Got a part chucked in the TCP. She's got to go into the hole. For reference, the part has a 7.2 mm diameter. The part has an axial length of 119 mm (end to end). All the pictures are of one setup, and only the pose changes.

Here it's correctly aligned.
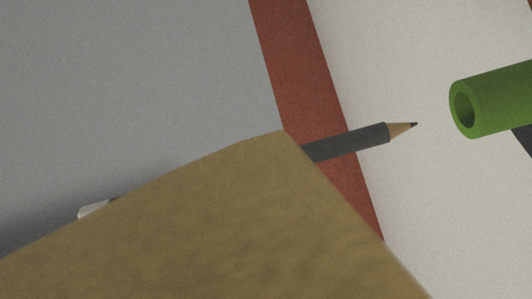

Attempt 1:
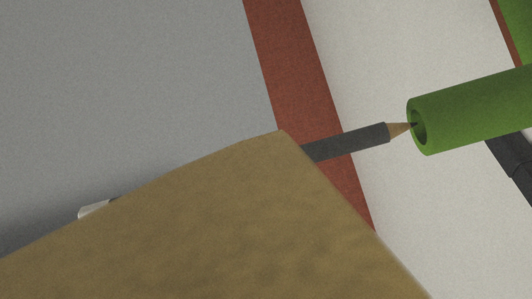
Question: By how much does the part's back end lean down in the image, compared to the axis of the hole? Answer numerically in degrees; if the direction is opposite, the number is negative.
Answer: 0
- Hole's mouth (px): (418, 127)
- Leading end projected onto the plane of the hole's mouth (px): (417, 123)

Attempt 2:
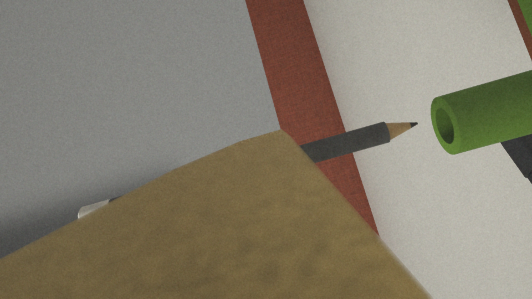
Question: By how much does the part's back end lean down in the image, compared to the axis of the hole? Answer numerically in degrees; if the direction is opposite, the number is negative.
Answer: 0
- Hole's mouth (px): (444, 125)
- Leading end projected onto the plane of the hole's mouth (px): (443, 116)

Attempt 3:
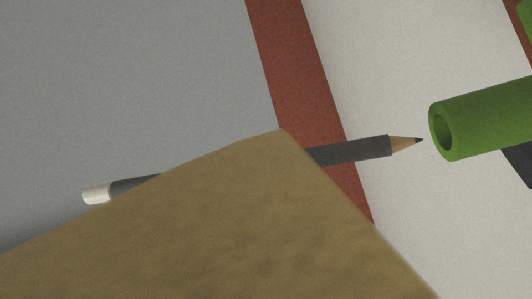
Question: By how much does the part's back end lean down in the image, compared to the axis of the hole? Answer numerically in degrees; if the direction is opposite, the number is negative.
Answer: -6
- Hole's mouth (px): (442, 132)
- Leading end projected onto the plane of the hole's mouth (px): (445, 133)

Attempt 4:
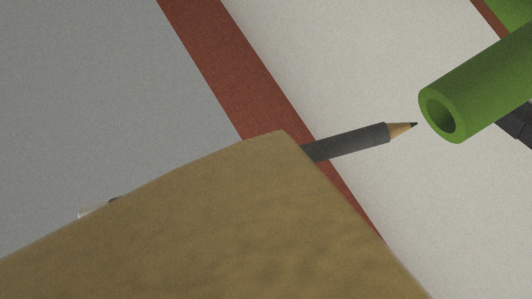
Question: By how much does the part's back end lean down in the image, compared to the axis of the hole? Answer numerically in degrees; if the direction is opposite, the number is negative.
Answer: -17
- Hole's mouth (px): (440, 116)
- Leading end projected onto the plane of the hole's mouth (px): (425, 118)
